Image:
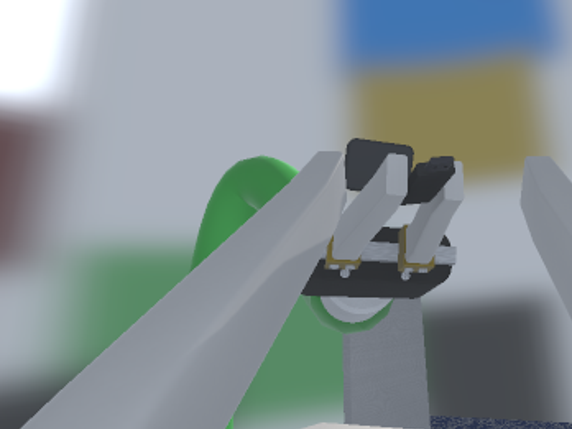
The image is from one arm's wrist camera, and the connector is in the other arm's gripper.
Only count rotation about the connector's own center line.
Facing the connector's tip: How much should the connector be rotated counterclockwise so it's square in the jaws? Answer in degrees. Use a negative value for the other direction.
-11
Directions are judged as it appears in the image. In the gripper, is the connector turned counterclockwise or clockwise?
counterclockwise
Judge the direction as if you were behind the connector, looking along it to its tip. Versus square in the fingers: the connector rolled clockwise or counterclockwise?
clockwise
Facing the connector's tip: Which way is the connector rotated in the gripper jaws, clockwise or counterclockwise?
counterclockwise
